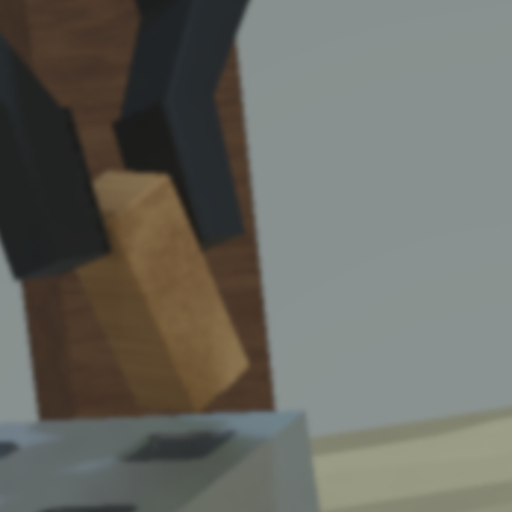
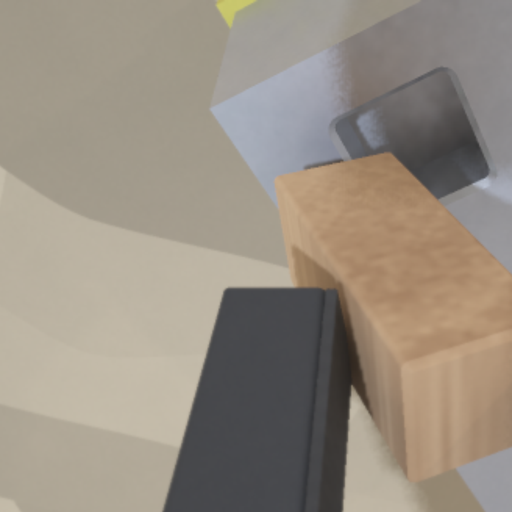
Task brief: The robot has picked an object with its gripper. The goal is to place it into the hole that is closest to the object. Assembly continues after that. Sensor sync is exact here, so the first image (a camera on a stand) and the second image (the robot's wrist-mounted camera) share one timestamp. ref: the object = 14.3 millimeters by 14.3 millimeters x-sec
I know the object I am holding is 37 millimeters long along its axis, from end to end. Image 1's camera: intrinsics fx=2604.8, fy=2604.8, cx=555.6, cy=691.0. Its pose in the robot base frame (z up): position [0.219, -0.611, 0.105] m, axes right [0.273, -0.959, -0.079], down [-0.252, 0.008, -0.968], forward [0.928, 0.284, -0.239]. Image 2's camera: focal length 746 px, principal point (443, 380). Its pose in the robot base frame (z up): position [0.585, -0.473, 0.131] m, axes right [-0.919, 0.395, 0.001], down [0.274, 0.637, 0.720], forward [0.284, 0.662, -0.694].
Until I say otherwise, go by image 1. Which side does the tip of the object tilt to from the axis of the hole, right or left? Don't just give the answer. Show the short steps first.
Tip at (194, 387)
30 mm back along its center line: (125, 231)
If it were straight, that would be at (164, 208)
The difference has a component of 42.4 px left
At about 6.28 px/mm, that's 42.4 / 6.28 = 6.8 mm
Its tail end leans asin(6.8 / 30) = 13° that way, so its tip points right
Final answer: right

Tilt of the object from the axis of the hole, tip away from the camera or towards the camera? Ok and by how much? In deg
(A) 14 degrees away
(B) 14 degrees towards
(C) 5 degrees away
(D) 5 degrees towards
A

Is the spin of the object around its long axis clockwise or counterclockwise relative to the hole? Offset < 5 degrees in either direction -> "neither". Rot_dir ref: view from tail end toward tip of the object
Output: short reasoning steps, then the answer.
Across its tip, its midline runs from (169, 410) to (218, 365)
Matched to the hole, that would run from (182, 409) to (206, 366)
So it's rolled about 23° clockwise
Final answer: clockwise

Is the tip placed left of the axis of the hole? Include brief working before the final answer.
Tip at (194, 387), hole at (175, 446)
Gap along the axis ≈ 6.8 mm
Pushed straight in, it lands at (201, 427)
Its miss has a component of 28.3 px right
Scale that way ≈ 6.11 px/mm
Offset = 28.3 / 6.11 = 4.6 mm
Final answer: no

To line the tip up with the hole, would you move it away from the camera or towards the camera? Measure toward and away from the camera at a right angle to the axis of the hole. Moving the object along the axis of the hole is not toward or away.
towards
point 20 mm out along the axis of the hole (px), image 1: (154, 326)
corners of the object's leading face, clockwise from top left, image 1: (142, 406), (191, 362), (246, 369), (197, 414)
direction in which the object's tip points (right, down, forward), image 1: [0.29, 0.76, 0.58]
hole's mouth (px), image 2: (415, 153)
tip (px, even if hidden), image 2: (339, 217)
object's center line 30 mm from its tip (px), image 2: (448, 361)
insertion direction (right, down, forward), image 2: [-0.12, -0.68, 0.72]
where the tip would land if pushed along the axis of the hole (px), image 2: (338, 189)

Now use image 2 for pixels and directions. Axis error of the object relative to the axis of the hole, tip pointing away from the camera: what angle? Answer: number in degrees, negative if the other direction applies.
1

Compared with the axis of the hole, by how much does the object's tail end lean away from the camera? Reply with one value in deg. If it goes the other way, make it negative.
-1
